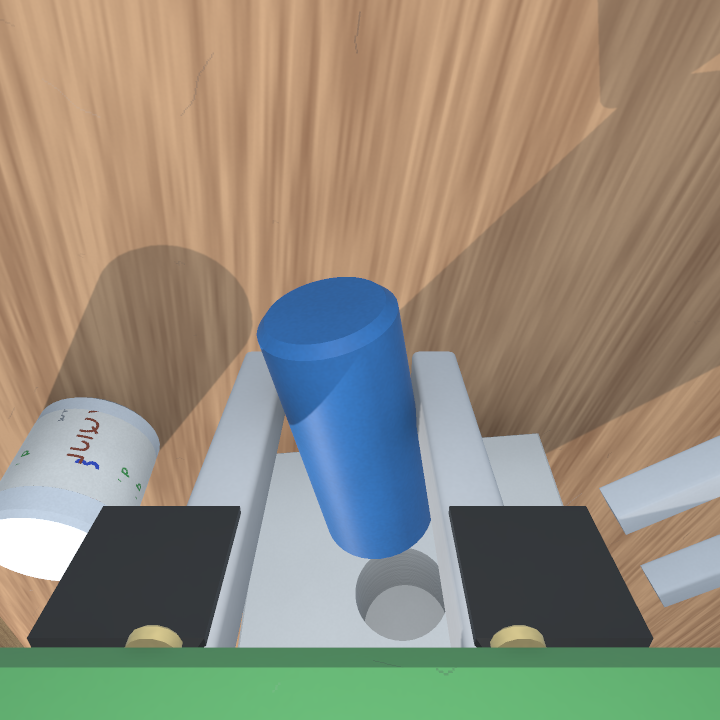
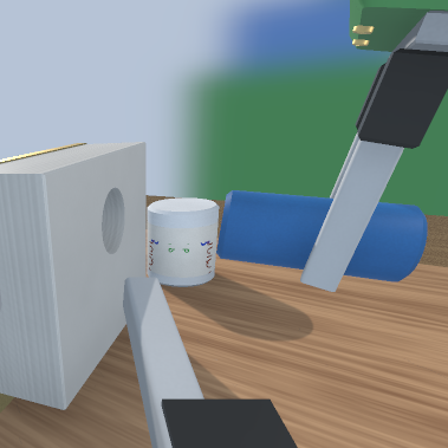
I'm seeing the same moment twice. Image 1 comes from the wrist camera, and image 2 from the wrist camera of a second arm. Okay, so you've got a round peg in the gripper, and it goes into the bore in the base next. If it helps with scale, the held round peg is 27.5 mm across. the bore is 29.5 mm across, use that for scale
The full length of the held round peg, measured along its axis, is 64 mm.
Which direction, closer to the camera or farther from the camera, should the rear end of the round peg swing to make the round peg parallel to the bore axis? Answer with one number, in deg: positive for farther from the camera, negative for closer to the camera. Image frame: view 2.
-6

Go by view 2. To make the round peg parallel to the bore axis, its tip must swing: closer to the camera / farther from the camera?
Farther

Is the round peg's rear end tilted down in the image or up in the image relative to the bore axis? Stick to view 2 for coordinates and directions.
Down

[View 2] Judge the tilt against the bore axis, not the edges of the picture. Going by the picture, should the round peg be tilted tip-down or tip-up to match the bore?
tip-down

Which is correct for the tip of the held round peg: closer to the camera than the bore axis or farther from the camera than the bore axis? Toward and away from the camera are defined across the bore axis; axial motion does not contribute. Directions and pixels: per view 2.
Farther
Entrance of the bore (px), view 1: (401, 591)
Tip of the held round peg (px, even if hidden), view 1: (380, 515)
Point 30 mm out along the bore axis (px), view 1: (395, 543)
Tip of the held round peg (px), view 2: (221, 224)
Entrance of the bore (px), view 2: (114, 221)
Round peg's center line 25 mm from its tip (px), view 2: (289, 231)
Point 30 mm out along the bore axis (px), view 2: (182, 224)
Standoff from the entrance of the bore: 45 mm
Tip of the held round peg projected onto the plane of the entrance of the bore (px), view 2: (116, 219)
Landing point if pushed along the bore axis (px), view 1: (391, 591)

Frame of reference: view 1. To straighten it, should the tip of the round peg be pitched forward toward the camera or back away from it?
The tip should be pitched back away from the camera.
